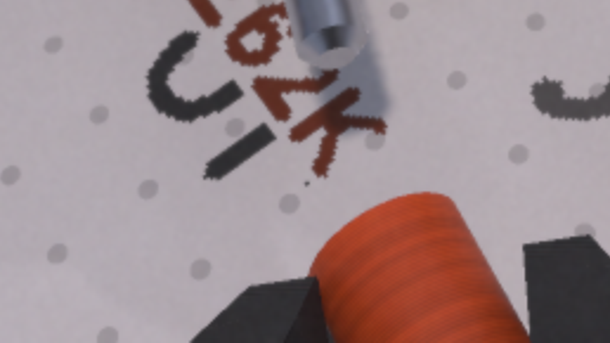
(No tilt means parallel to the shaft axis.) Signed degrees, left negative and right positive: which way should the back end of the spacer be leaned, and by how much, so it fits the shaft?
-12°

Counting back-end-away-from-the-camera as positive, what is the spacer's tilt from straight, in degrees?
-5 degrees

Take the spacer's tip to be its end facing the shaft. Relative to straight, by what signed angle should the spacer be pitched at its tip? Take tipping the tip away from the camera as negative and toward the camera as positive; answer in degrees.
+5°

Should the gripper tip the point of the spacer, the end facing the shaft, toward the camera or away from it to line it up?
Toward the camera

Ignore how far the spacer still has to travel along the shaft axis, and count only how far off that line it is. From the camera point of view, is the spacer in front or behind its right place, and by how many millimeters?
In front, 1.7 mm

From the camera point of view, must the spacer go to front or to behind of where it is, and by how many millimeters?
To behind, 1.7 mm
